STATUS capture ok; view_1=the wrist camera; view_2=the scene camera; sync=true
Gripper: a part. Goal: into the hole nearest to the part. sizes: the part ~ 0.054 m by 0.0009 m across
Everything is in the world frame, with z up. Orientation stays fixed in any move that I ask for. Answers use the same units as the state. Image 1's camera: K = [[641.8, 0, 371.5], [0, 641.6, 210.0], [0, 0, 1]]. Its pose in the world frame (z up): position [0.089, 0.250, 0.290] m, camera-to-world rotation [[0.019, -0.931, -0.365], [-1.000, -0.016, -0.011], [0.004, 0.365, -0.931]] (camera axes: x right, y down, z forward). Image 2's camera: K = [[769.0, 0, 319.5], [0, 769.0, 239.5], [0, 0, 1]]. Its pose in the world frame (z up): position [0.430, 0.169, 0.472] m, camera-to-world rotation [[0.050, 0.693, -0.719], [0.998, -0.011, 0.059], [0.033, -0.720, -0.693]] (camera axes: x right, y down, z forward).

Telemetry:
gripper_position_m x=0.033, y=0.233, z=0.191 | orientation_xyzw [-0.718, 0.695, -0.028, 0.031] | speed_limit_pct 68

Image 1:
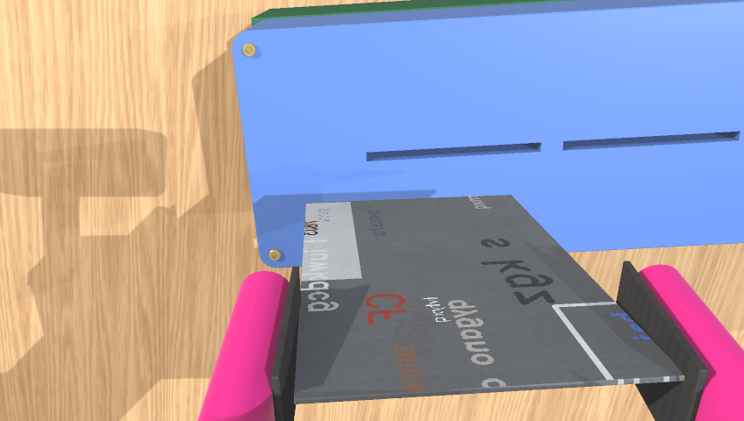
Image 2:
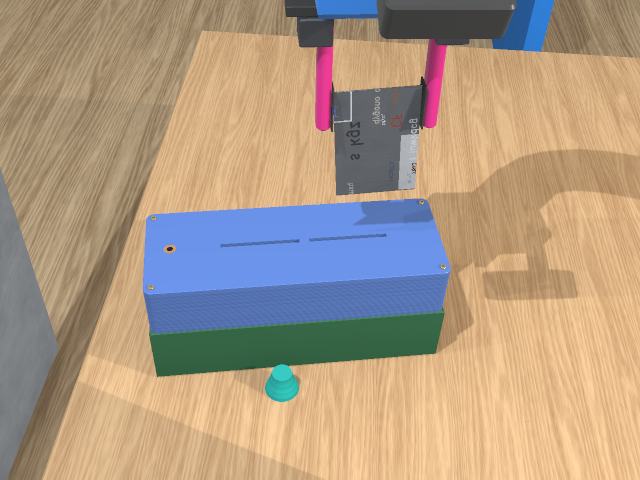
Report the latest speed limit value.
68%
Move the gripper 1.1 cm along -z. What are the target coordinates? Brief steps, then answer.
Now at x=0.033, y=0.233, z=0.191
Move by x=0.000, y=0.000, z=-0.011
x: 0.033 + 0.000 = 0.033
y: 0.233 + 0.000 = 0.233
z: 0.191 - 0.011 = 0.180
So: x=0.033, y=0.233, z=0.180
